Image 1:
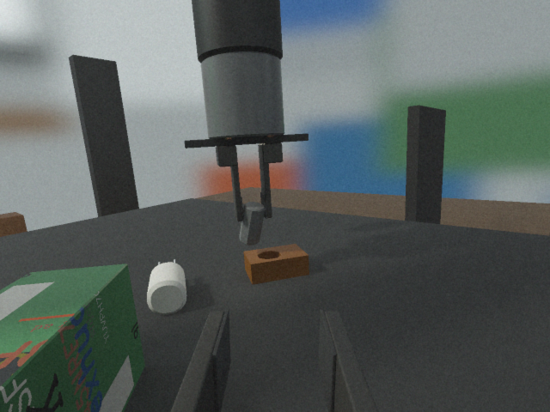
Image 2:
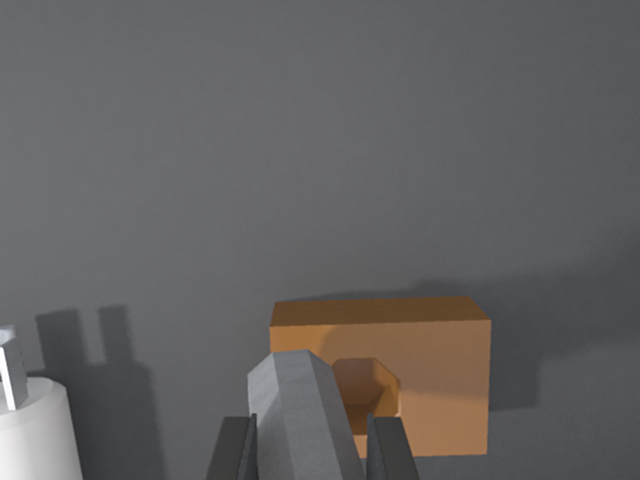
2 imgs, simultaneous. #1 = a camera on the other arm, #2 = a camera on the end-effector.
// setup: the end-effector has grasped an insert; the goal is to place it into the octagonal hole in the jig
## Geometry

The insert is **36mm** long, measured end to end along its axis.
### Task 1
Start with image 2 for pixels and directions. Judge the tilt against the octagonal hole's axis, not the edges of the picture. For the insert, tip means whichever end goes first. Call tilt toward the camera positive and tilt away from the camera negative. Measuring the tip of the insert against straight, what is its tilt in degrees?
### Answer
+17°
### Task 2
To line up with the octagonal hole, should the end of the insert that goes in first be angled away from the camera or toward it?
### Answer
away
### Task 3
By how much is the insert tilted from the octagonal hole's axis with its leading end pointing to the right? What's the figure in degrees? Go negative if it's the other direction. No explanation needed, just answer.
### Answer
-9
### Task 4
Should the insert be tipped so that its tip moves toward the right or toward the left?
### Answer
Its tip should move toward the right.
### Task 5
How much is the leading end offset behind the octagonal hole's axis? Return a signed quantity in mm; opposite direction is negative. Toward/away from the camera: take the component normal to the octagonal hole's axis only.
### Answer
-12
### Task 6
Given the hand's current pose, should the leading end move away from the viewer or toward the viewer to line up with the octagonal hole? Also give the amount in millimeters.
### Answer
12 mm away
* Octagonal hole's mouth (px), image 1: (269, 254)
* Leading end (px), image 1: (249, 240)
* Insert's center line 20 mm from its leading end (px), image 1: (252, 221)
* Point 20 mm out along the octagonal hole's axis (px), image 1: (267, 233)
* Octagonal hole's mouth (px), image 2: (357, 399)
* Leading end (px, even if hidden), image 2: (289, 380)
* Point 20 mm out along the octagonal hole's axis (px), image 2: (365, 446)
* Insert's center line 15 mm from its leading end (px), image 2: (300, 434)
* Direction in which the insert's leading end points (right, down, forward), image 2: [-0.18, -0.45, 0.87]
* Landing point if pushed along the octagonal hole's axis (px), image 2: (291, 356)
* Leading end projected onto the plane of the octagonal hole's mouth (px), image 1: (250, 253)
